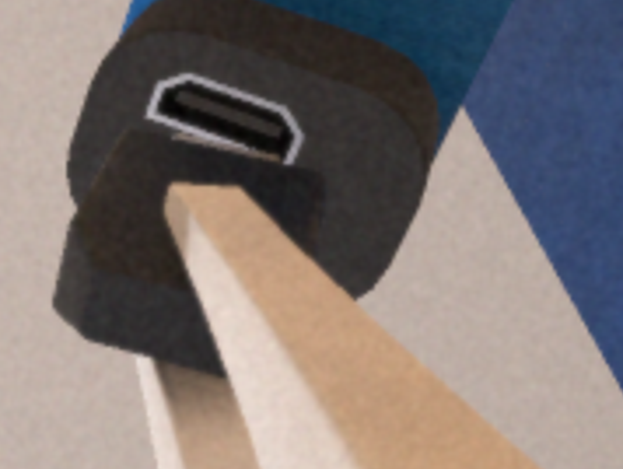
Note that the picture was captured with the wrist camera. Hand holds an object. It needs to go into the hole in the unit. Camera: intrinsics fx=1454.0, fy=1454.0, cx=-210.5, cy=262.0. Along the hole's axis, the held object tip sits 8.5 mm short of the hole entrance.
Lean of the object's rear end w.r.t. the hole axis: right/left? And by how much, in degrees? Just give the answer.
Right, 2 degrees
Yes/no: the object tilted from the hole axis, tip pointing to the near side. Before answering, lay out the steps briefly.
Tip at (223, 164)
30 mm back along its center line: (181, 281)
If it were straight, that would be at (152, 302)
The difference has a component of 31.0 px to the near side
At about 10.28 px/mm, that's 31.0 / 10.28 = 3.0 mm
Its rear end leans asin(3.0 / 30) = 6° that way, so its tip points to the far side
Answer: No
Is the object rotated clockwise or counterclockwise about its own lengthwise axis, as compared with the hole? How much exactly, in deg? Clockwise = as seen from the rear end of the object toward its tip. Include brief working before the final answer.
Across its tip, its midline runs from (154, 147) to (294, 180)
Matched to the hole, that would run from (156, 140) to (291, 188)
So it's rolled about 7° counterclockwise
Answer: Counterclockwise, 7 degrees
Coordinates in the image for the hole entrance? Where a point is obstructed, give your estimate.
(226, 116)
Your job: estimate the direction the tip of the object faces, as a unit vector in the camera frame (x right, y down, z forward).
[0.37, -0.38, 0.85]
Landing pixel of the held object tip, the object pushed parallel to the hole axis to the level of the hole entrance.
(239, 132)
